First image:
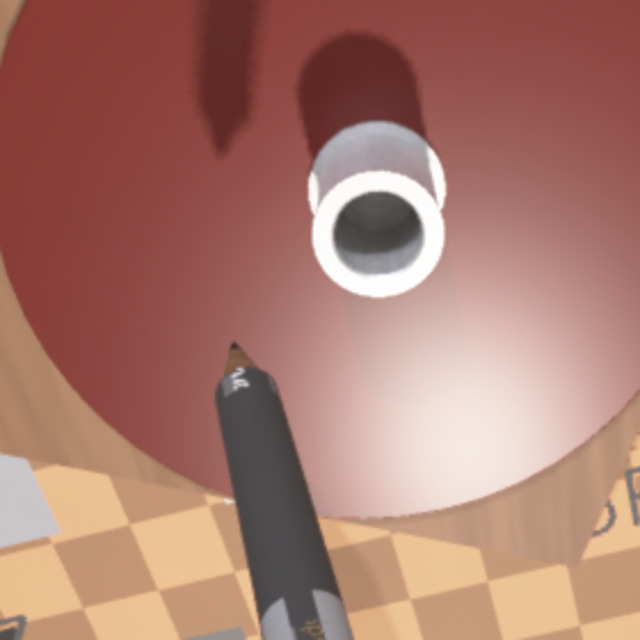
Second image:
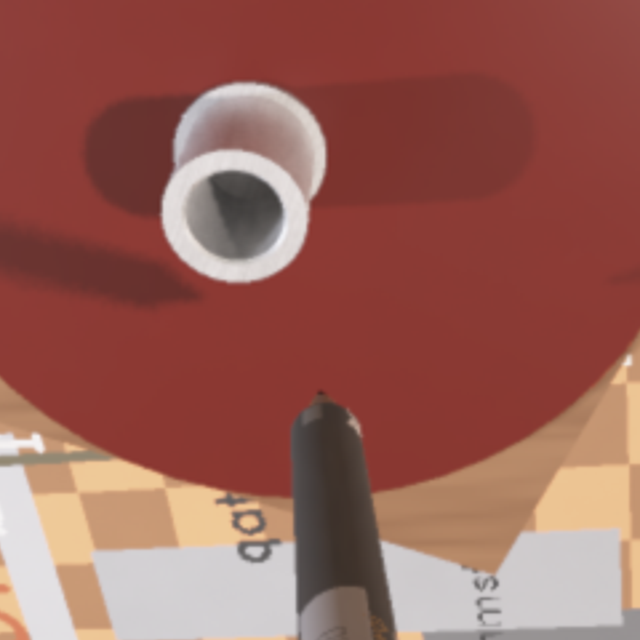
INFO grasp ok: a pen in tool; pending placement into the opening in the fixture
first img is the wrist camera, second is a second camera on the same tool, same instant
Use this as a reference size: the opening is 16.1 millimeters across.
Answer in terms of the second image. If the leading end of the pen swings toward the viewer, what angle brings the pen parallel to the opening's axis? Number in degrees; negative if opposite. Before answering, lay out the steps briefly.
If it were straight, the pen would be seen about 34° from end-on
It's seen about 21° from end-on
Its rear end leans 34 - 21 = 13° toward the viewer, so its leading end points away from the viewer
=> 13
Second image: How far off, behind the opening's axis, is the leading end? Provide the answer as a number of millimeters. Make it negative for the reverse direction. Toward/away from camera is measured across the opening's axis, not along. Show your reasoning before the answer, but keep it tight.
The second image: leading end at [320, 393], opening at [234, 218]
The first image: leading end at [234, 344], opening at [378, 235]
Let g be the gap along the axis, d the offset away from the second image's camera, and s the offset to the right in the second image
s ≈ 18.1 mm
In the second image it looks 24.8 mm out along the axis: 0.44 g + 0.89 d - 0.1 s = 24.8
In the first image it looks -26.6 mm across the axis (right is positive): -1.0 d - 0.06 s = -26.6
Solving: g = 8.9 mm, d = 25.5 mm
=> 25.5
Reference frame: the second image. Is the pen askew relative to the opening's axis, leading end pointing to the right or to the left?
left
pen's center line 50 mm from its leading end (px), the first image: [277, 518]
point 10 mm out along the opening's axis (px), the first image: [378, 256]
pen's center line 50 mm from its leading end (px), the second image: [336, 539]
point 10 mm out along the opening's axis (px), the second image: [227, 245]
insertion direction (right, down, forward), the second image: [0.00, -0.49, 0.87]
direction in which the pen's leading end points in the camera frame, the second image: [-0.08, -0.28, 0.96]
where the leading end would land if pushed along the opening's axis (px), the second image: [322, 365]
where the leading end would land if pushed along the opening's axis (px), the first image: [239, 323]
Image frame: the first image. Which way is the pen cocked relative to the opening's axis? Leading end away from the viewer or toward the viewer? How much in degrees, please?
toward, 1°
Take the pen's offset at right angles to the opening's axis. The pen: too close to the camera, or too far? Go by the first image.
Too far
